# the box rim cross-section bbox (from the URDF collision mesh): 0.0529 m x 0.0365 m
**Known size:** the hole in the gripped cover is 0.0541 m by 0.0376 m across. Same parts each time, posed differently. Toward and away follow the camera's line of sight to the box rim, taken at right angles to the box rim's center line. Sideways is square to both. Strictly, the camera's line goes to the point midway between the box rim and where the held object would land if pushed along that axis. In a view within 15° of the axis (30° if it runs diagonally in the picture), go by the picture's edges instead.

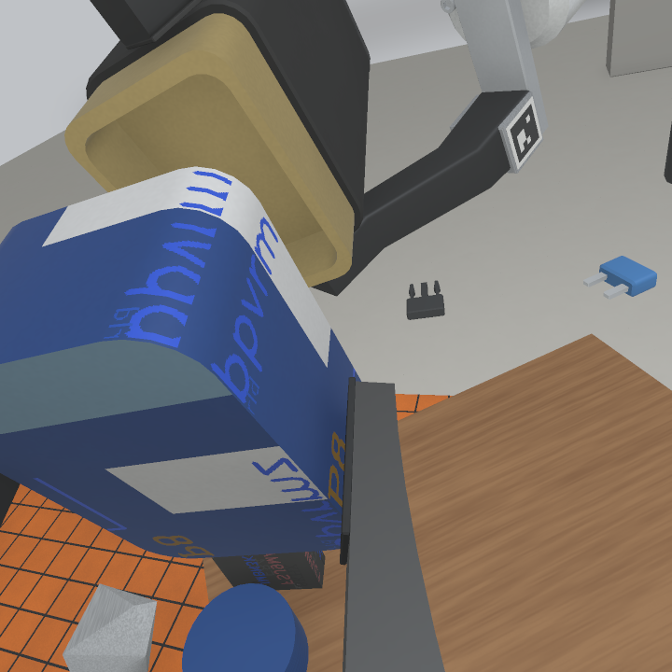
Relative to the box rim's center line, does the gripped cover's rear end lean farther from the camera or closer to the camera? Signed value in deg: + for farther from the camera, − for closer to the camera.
0
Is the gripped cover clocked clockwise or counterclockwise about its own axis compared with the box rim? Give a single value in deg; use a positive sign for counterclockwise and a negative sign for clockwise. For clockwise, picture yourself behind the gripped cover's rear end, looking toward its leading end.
-7
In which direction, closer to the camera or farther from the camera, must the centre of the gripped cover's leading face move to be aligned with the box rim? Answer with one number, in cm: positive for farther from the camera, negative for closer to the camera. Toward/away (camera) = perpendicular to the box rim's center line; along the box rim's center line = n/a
-0.25
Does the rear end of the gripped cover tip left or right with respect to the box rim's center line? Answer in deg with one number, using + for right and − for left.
0

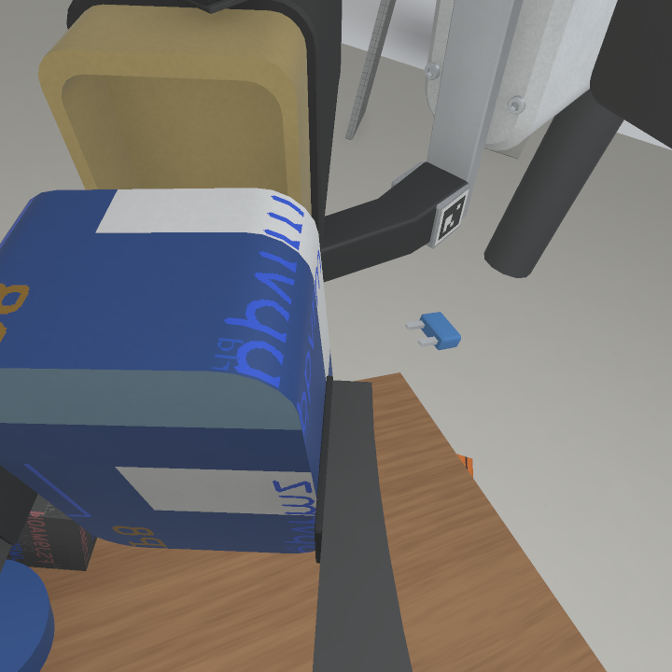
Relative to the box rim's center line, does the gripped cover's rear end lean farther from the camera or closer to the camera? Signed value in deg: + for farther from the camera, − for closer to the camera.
0
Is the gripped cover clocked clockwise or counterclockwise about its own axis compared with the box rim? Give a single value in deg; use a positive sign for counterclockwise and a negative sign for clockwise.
4
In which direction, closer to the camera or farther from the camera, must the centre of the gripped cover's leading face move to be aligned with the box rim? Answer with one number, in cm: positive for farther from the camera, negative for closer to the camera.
-0.91
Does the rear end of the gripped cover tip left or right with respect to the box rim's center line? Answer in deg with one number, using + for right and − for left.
0

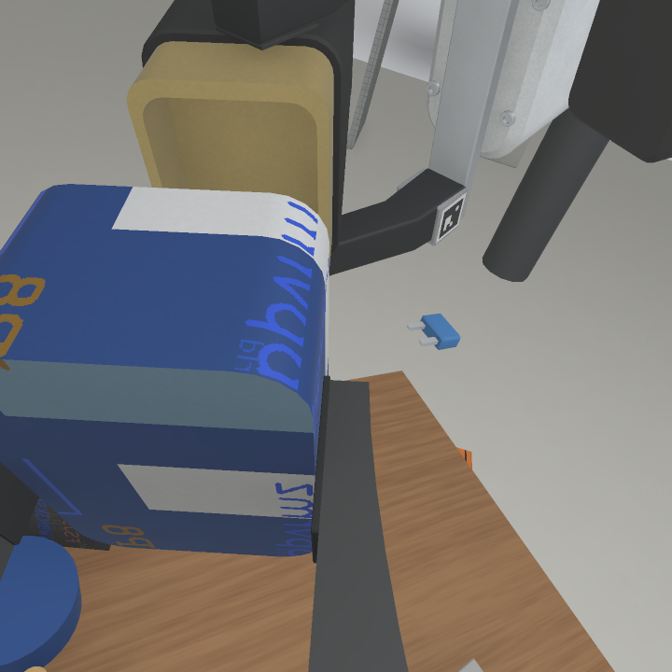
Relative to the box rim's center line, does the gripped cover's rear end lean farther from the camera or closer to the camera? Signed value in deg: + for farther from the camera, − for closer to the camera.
0
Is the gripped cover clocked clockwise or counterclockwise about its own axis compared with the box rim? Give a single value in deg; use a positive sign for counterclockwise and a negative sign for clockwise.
0
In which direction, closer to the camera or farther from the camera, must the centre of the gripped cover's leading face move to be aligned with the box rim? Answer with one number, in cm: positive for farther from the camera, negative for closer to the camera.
0.00
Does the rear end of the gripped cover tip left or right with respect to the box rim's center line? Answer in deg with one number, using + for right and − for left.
0

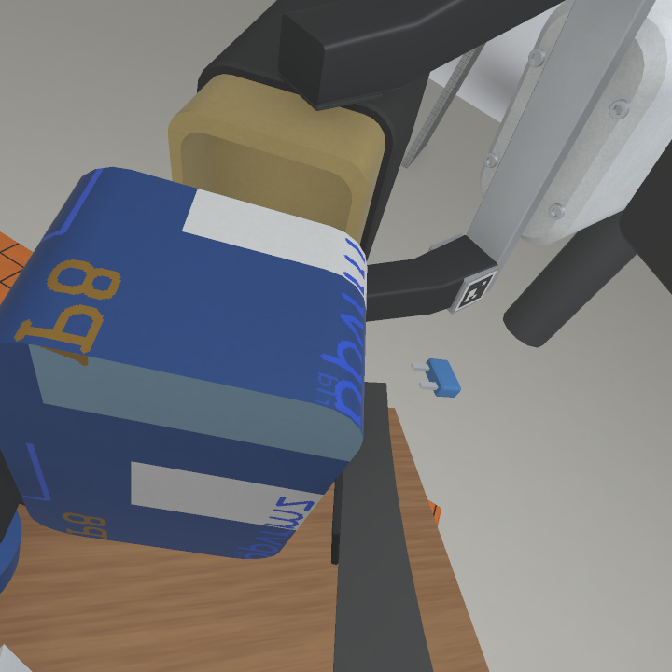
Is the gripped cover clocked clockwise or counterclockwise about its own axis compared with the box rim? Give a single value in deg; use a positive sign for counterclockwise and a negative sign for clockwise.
-8
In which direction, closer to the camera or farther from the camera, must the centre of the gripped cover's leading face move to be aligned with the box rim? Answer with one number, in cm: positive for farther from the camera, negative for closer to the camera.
0.26
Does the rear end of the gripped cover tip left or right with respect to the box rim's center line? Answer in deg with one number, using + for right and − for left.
11

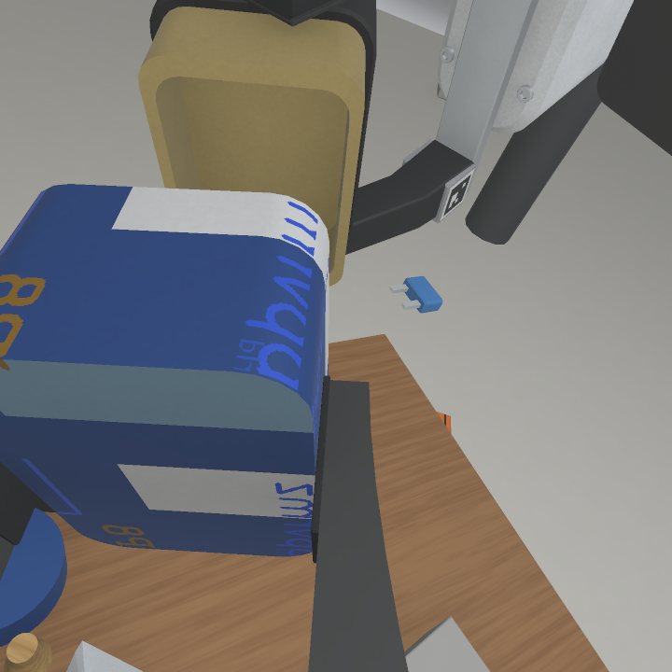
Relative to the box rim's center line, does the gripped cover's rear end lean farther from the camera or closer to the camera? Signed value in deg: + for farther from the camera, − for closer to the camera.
-5
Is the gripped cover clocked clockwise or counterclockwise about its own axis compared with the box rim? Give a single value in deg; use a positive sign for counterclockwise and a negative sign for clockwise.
4
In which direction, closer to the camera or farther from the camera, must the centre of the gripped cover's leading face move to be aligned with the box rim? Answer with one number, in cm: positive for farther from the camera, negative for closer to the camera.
-0.52
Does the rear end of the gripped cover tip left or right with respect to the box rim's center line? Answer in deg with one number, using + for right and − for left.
-2

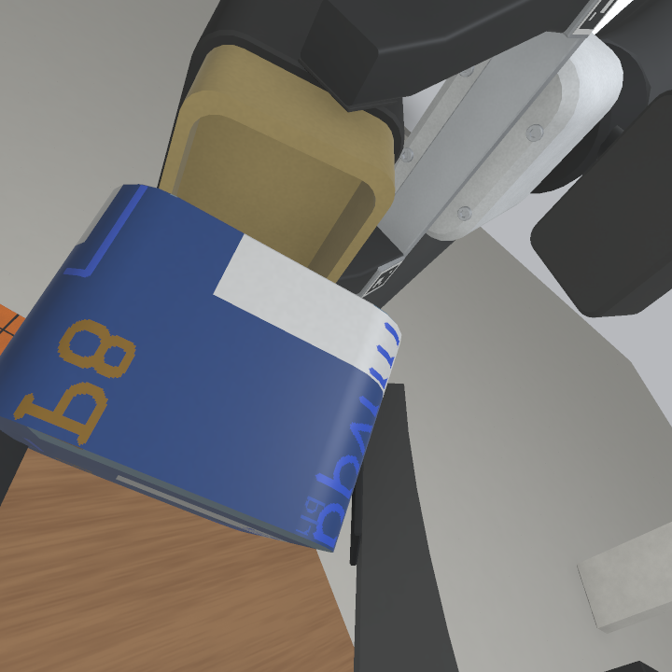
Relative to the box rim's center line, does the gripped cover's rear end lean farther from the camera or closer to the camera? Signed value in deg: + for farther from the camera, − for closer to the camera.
17
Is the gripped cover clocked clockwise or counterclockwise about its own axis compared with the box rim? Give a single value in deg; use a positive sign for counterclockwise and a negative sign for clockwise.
-1
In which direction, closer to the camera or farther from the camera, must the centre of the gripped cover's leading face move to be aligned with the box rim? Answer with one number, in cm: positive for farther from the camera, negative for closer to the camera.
0.02
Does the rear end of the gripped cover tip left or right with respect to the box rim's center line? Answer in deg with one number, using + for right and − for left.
-11
